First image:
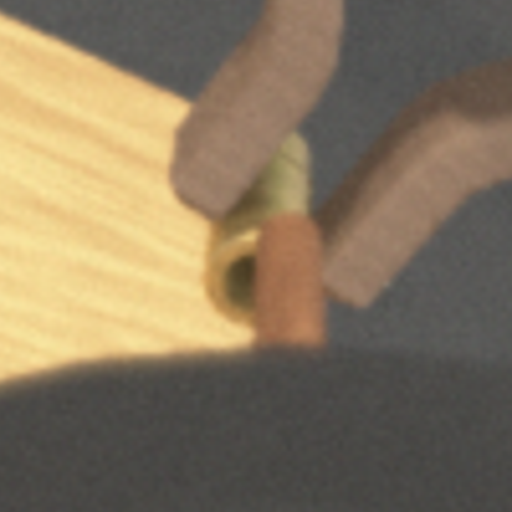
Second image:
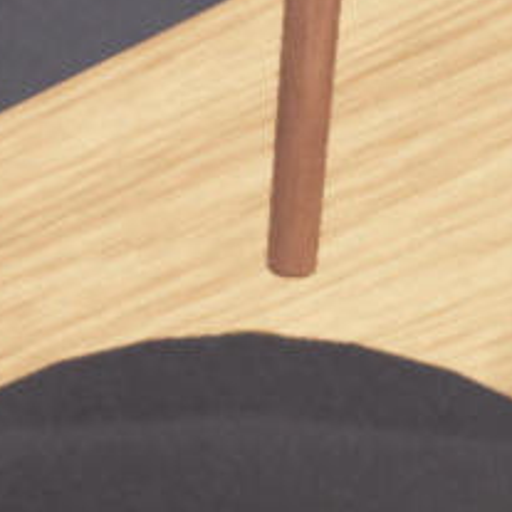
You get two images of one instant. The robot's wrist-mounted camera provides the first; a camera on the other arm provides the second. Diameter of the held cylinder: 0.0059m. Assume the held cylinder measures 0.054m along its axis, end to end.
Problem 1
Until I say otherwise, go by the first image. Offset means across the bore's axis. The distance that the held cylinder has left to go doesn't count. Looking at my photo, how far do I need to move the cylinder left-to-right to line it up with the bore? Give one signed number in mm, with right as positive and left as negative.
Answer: -2.9 mm

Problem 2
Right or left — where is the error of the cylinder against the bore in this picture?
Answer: Right

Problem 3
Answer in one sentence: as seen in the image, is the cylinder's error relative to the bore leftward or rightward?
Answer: Its error is rightward.

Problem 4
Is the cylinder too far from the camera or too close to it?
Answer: Too close to the camera, by 11.8 mm.

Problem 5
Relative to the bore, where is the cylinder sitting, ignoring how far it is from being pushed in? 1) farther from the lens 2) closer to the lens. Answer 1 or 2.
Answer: 2

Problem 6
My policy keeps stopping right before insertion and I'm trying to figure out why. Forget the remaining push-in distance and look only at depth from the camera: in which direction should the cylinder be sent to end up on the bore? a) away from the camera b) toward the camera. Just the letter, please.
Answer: a

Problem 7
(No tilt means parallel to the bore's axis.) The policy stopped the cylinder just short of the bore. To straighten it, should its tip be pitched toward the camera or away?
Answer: Its tip should be pitched toward the camera.

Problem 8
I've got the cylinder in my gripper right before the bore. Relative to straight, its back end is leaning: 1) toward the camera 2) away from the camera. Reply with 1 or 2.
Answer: 1
